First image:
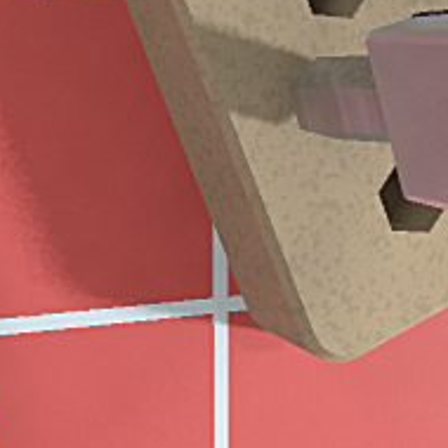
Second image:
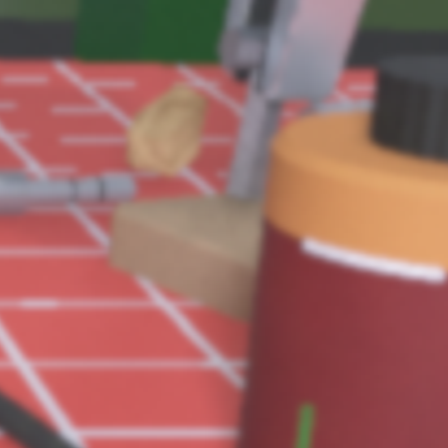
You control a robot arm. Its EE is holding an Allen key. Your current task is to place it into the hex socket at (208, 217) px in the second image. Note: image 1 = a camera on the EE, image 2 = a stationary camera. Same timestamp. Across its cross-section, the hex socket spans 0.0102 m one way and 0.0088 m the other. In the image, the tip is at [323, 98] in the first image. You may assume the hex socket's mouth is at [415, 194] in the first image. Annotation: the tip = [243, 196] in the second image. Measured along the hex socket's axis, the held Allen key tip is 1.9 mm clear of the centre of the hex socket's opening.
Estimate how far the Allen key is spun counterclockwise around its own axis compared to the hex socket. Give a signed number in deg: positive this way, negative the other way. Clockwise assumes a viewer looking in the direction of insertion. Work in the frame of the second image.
-9
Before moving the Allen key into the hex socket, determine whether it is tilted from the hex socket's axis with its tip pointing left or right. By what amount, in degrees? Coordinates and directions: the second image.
Left, 6°
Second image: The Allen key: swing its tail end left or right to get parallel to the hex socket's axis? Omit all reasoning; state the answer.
Left
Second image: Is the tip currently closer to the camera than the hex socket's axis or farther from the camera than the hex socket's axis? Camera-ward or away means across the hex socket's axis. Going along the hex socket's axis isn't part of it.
Farther
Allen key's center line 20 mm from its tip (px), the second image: [262, 113]
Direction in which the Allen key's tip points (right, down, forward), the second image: [-0.15, 0.93, 0.35]
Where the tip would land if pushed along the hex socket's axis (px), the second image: [242, 204]
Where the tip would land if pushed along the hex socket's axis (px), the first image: [313, 96]
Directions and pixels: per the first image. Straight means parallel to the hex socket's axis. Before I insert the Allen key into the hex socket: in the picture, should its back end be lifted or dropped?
Dropped
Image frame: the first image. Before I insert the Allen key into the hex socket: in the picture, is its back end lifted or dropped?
Lifted
